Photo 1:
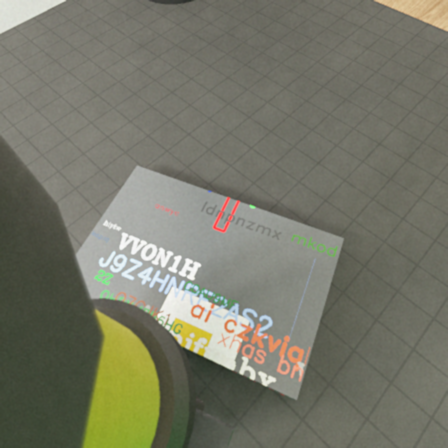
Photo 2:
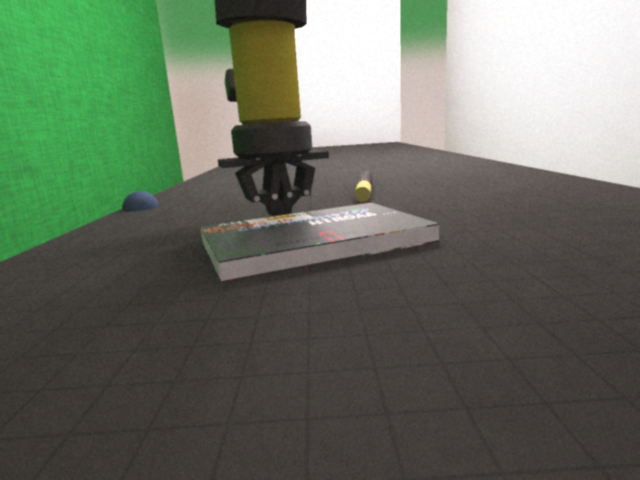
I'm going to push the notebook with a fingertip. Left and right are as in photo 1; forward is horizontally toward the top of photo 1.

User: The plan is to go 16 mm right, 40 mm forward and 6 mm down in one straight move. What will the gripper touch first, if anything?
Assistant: The notebook
